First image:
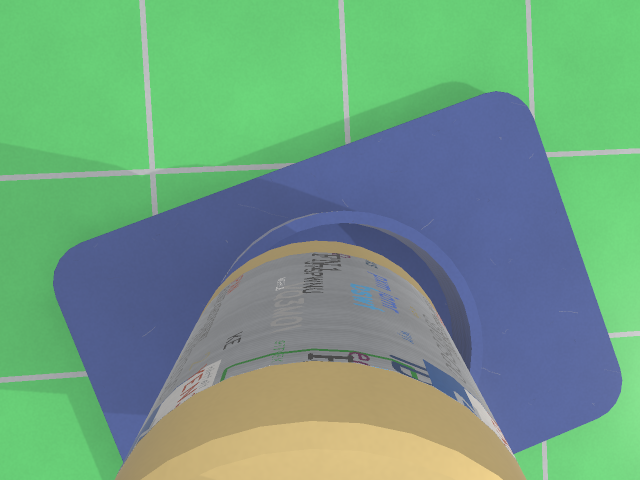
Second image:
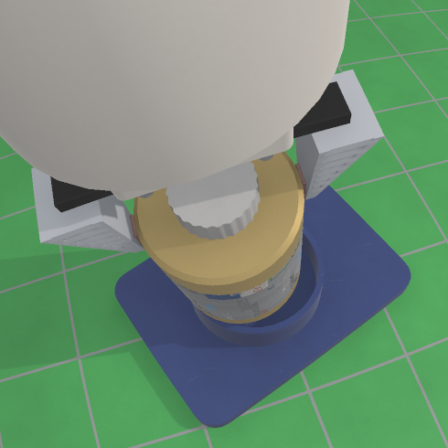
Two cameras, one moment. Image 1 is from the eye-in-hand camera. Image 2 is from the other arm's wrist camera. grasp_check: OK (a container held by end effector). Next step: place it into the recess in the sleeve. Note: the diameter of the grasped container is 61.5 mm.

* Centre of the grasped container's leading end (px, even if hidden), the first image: (319, 361)
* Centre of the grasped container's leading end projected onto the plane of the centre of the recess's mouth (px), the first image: (316, 354)
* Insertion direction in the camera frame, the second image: [-0.02, 0.48, 0.88]
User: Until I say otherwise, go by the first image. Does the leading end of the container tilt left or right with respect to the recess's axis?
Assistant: Right
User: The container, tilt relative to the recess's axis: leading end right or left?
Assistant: Right
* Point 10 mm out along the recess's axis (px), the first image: (351, 361)
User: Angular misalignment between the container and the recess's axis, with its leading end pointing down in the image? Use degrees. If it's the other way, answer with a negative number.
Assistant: -11
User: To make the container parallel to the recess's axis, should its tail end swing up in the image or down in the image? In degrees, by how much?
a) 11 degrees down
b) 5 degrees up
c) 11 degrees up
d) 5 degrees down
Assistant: c
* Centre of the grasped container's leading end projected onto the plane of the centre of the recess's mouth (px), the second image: (240, 271)
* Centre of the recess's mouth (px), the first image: (345, 352)
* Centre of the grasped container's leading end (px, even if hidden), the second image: (239, 264)
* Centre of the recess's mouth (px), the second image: (254, 267)
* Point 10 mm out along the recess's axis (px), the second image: (253, 258)
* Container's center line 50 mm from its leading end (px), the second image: (227, 231)
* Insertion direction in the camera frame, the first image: [-0.10, -0.04, 0.99]
